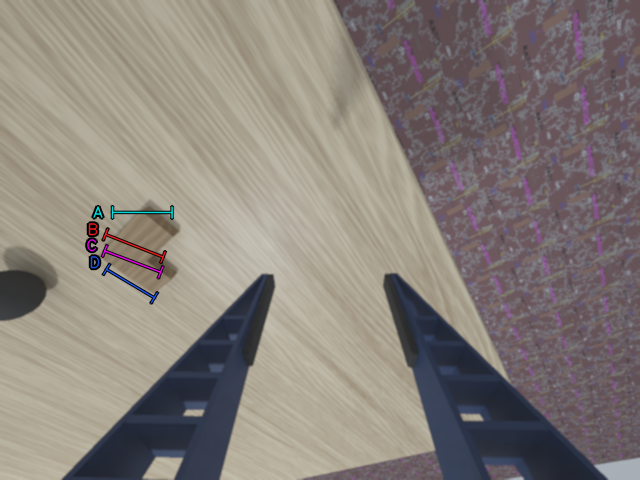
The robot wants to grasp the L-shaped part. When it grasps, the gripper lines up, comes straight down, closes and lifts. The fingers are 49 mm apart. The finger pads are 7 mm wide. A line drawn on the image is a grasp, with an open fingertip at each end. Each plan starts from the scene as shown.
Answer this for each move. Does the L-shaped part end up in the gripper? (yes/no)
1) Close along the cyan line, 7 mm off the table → no
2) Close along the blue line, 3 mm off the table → no
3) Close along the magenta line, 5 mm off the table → no
